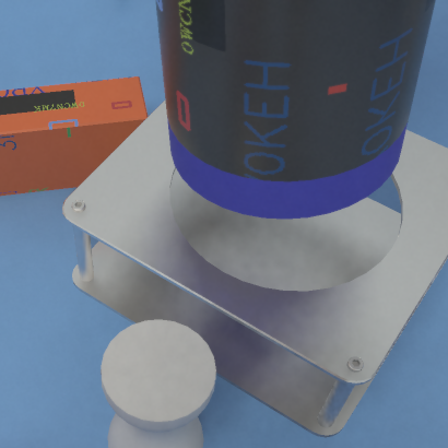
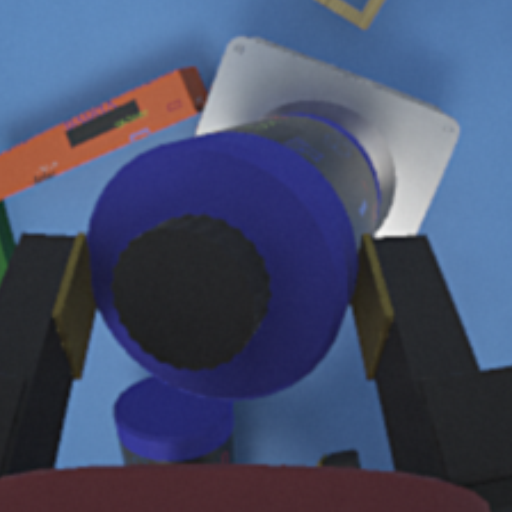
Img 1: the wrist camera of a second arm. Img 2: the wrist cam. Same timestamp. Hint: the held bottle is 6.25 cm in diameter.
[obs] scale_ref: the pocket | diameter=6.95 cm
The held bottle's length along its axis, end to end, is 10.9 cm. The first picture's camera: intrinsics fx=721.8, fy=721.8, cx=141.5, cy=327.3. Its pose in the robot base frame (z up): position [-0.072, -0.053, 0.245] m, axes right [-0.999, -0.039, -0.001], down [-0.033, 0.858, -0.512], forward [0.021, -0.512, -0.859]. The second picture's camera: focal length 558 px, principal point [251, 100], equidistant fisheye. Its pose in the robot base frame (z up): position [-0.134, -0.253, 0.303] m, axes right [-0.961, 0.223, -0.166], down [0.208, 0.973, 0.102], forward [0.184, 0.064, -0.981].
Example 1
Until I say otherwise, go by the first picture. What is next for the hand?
Tilt the held bottle's tail end 7.5° right and 3.6° closer to the camera, pivoting on its leading end. Move the held bottle 4.1 mm right. Then slide it straight in.
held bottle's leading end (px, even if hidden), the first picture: [283, 143]
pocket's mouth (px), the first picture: [285, 194]
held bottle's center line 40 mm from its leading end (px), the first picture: [291, 7]
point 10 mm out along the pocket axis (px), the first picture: [291, 171]
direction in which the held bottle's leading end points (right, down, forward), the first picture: [0.11, 0.59, 0.80]
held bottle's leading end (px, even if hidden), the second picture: [298, 195]
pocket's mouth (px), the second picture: [312, 184]
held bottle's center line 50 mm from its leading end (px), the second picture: [261, 228]
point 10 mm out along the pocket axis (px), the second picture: [310, 190]
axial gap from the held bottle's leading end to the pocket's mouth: 19.6 mm
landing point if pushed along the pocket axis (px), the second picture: [302, 182]
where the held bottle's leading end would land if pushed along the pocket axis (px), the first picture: [272, 190]
